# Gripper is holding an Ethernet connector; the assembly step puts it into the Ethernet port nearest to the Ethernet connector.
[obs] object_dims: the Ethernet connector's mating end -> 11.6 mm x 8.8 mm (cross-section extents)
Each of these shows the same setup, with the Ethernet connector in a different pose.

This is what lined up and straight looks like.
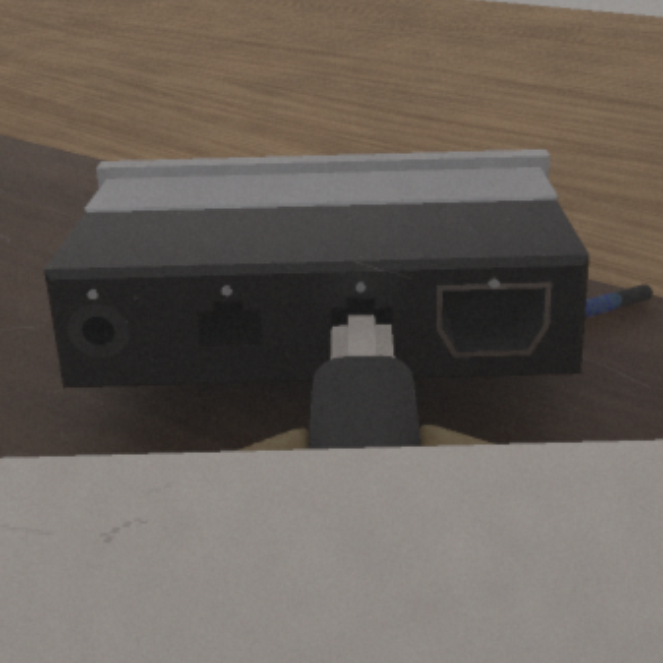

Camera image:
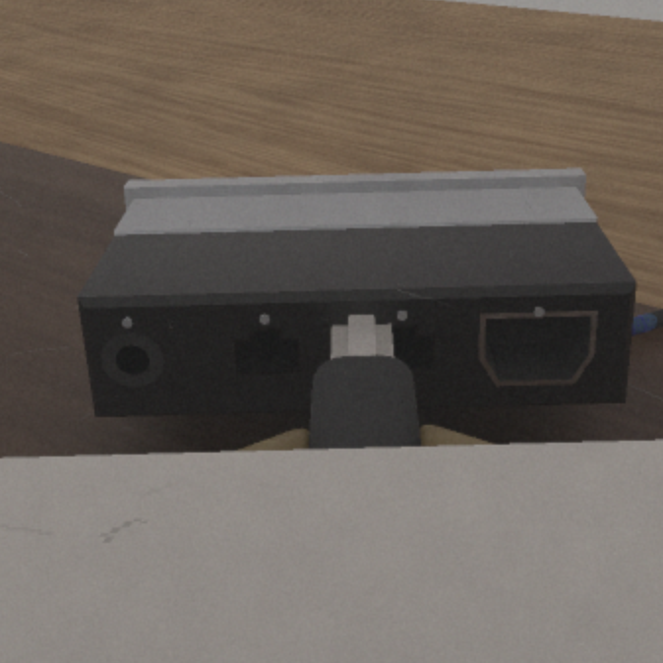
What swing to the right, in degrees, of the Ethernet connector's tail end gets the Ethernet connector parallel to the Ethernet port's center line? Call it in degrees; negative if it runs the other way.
0
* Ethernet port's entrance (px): (402, 352)
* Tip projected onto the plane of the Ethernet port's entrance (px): (361, 338)
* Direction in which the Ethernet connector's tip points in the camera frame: [-0.01, -0.35, 0.94]
